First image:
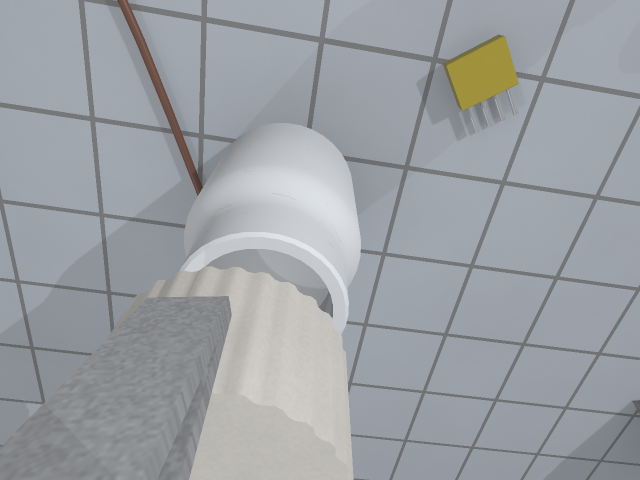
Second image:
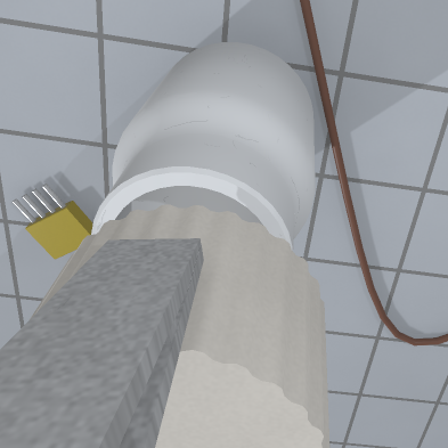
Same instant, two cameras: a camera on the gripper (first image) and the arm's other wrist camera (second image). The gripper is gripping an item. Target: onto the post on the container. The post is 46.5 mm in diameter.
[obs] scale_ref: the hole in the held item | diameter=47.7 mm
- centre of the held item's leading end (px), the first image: (232,362)
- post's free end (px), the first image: (261,311)
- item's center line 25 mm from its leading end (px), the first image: (207,462)
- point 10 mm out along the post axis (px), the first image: (256,336)
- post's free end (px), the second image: (192,256)
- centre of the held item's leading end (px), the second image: (195,313)
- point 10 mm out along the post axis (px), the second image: (183,285)
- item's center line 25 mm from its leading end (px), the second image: (164,428)
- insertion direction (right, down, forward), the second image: [-0.01, -0.49, 0.87]
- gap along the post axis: 18.6 mm
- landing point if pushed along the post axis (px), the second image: (210,256)
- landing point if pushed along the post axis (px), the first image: (245,311)
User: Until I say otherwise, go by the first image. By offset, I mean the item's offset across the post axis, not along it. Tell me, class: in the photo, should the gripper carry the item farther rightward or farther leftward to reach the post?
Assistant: It should carry it farther rightward.
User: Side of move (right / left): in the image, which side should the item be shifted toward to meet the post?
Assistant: Right
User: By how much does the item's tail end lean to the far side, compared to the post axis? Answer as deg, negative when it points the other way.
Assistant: 0
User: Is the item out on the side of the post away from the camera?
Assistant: Yes
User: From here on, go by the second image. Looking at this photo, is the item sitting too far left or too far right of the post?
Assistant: It's sitting too far right.
